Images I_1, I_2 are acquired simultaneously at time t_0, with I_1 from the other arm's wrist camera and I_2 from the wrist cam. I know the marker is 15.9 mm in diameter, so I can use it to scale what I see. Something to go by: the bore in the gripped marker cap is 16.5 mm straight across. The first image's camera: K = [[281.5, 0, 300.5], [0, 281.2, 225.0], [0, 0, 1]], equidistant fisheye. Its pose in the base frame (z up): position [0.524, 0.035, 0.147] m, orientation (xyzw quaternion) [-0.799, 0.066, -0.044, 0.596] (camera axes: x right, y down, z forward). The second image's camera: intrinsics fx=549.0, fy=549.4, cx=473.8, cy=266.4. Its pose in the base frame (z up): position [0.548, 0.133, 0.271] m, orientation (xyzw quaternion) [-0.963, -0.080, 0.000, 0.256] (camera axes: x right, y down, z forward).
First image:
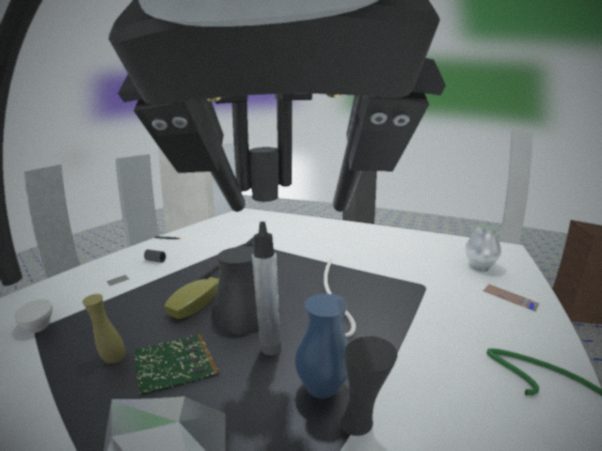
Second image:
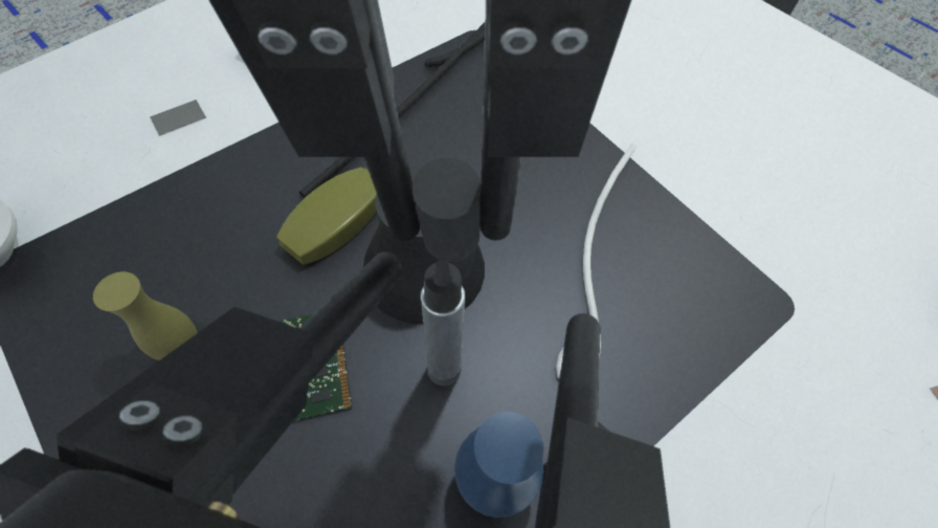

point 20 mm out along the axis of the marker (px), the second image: (441, 235)
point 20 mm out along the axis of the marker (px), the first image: (261, 194)
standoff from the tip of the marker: 17.7 mm

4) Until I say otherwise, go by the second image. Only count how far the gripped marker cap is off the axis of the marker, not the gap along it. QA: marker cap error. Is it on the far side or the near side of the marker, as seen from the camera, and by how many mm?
Far side, 1.6 mm

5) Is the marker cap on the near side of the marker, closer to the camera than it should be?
No
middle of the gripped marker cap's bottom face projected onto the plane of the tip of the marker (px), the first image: (266, 220)
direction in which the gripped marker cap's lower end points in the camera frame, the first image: [-0.01, 0.89, 0.45]
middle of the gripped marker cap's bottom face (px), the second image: (451, 235)
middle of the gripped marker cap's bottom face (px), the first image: (265, 197)

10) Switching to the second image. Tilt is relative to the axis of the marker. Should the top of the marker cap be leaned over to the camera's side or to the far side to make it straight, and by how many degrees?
To the far side, 10.0 degrees.

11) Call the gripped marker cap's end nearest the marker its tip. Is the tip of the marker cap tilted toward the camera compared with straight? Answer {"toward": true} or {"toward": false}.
{"toward": false}
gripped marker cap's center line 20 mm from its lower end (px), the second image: (448, 210)
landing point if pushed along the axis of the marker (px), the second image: (451, 260)
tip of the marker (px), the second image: (442, 264)

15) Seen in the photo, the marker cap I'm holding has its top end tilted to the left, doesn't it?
Yes

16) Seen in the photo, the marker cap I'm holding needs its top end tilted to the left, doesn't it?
No
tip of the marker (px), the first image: (262, 221)
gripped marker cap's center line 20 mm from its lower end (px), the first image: (264, 170)
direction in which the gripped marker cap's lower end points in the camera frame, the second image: [0.00, 0.33, 0.94]
